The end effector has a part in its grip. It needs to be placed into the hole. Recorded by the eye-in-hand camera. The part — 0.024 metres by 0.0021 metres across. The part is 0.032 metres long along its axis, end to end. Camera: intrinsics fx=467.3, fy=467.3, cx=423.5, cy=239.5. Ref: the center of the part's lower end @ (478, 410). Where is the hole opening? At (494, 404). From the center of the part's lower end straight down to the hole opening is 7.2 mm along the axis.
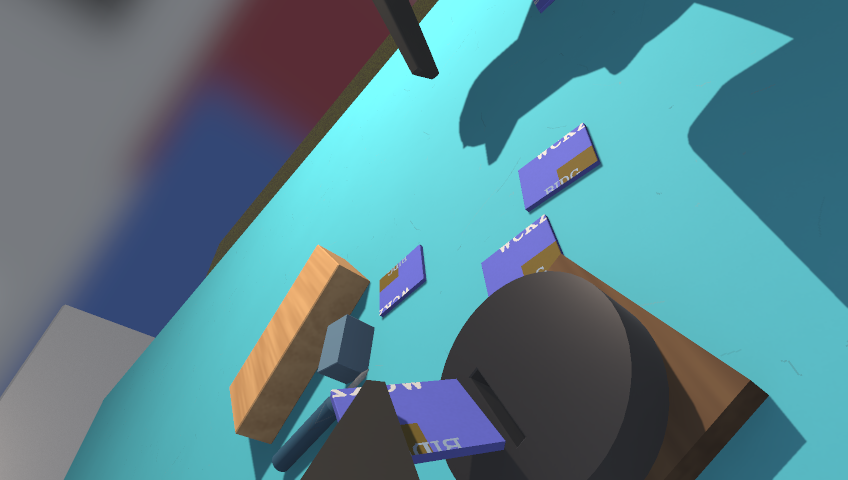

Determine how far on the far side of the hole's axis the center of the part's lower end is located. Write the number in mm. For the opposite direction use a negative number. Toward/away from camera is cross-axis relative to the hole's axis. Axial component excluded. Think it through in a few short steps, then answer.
Leading end at (478, 410), hole at (494, 404)
Gap along the axis ≈ 7.2 mm
Pushed straight in, it lands at (499, 419)
Its miss has a component of 9.8 px closer to the camera
Scale that way ≈ 3.06 px/mm
Offset = 9.8 / 3.06 = 3.2 mm
=> -3.2

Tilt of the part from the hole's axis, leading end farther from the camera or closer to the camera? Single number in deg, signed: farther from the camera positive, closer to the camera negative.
-11

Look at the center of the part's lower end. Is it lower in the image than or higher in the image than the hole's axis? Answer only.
Lower

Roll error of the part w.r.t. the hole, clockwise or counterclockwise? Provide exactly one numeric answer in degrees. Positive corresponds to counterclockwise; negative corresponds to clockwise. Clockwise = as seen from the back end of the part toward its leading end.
6

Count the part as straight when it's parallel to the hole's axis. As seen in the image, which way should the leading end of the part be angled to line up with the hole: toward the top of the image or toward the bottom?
bottom

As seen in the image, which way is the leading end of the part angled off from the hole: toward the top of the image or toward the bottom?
top
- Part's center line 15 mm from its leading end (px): (418, 417)
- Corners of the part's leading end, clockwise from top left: (457, 378), (506, 441), (504, 449), (455, 386)
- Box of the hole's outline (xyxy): [469, 368, 524, 447]
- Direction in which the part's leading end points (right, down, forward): [0.92, 0.04, 0.39]
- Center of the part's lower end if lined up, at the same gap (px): (474, 394)
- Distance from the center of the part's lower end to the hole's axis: 4.3 mm
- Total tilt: 28°
